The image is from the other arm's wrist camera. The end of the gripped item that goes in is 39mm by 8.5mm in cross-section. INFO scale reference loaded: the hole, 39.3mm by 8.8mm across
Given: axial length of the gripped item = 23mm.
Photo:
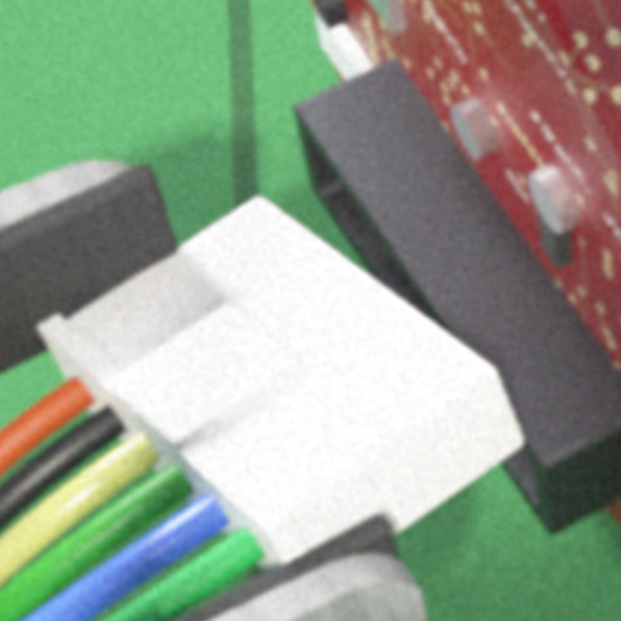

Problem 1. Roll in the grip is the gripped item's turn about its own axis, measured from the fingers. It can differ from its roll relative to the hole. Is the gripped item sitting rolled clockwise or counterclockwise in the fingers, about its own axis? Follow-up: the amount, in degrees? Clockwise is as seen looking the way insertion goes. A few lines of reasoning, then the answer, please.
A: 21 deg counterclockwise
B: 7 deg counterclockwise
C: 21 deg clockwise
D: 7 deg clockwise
Across its leading end, its midline runs from [371, 276] to [403, 352]
Square in the fingers, that would run from [381, 286] to [393, 342]
So it's rolled about 21° counterclockwise
So: A
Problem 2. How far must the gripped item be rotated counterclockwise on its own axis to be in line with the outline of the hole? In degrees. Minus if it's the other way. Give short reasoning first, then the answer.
Across its leading end, its midline runs from [371, 276] to [403, 352]
Matched to the hole, that would run from [382, 287] to [392, 341]
So it's rolled about 23° counterclockwise
So: -23
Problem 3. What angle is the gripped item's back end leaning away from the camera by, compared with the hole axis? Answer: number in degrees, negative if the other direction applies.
-4
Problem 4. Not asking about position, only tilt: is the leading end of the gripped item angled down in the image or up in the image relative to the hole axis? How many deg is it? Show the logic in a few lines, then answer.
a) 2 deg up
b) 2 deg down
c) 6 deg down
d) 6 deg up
Leading end at [387, 315]
20 mm back along its center line: [195, 443]
If it were straight, that would be at [179, 421]
The difference has a component of 27.3 px down in the image
At about 12.18 px/mm, that's 27.3 / 12.18 = 2.2 mm
Its back end leans asin(2.2 / 20) = 6° that way, so its leading end points up in the image
So: d
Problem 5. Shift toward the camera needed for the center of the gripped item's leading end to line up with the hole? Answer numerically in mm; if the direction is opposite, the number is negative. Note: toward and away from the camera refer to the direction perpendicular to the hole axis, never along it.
-4.5
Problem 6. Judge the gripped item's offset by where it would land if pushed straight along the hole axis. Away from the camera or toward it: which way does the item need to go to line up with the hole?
away
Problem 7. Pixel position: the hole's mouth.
[421, 319]
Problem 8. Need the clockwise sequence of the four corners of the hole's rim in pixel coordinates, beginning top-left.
[306, 132], [532, 460], [538, 510], [319, 191]
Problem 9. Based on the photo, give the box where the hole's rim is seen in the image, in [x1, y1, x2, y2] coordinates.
[306, 132, 538, 510]
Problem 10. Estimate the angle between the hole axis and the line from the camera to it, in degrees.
78 deg
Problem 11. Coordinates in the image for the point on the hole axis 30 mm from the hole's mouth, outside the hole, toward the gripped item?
[113, 477]
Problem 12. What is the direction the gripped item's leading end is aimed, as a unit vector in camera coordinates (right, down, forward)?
[0.76, -0.58, 0.30]
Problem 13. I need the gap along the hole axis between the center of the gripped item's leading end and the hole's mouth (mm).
3.3 mm
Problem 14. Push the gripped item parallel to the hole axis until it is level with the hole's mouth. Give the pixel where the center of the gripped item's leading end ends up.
[421, 297]
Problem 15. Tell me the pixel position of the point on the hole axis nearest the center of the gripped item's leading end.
[388, 336]
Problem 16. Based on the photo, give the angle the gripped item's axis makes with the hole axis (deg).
8 deg
